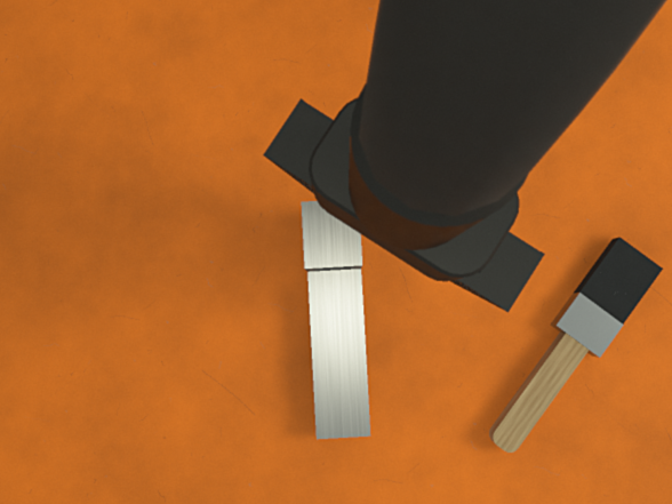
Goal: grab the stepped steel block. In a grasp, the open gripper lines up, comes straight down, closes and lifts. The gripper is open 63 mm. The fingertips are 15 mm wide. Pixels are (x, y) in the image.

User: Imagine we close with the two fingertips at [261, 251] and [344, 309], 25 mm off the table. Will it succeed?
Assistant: No.
